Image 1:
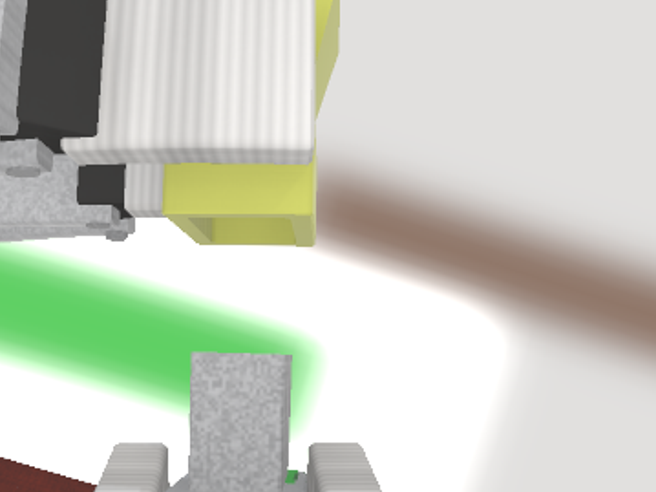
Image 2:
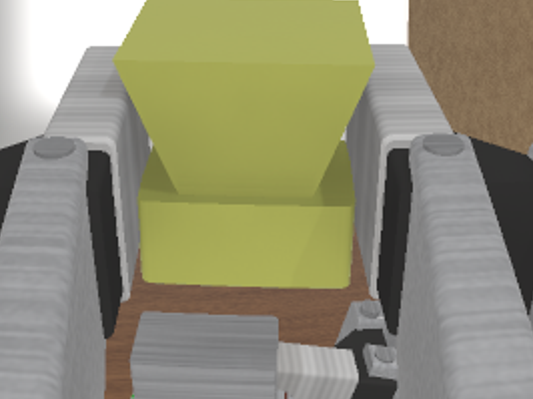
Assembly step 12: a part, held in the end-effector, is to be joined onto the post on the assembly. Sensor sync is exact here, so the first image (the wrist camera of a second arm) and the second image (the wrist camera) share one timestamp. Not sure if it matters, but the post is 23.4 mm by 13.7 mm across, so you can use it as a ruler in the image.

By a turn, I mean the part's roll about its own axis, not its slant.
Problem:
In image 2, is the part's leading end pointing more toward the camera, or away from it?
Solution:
away
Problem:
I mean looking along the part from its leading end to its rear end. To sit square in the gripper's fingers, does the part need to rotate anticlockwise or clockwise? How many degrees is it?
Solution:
clockwise, 3°
